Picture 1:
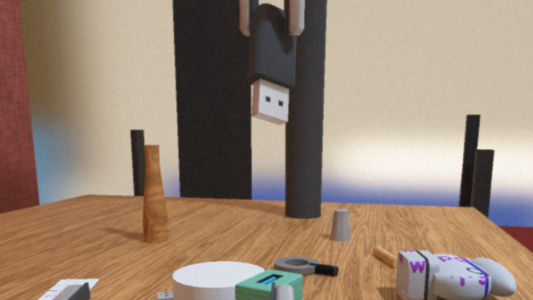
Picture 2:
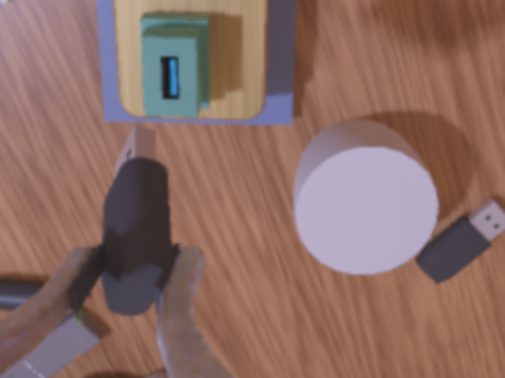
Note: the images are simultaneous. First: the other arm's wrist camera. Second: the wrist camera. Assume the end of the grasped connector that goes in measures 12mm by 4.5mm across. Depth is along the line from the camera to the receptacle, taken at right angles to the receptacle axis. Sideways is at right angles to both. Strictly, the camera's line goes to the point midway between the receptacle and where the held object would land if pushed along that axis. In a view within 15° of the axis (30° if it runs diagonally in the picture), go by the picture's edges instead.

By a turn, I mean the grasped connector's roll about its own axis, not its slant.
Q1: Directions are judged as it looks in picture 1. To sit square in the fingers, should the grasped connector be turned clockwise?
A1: Yes
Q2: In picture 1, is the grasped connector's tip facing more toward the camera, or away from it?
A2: Toward
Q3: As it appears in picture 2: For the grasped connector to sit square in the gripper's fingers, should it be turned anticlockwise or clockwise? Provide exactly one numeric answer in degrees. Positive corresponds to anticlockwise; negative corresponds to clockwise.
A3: +29
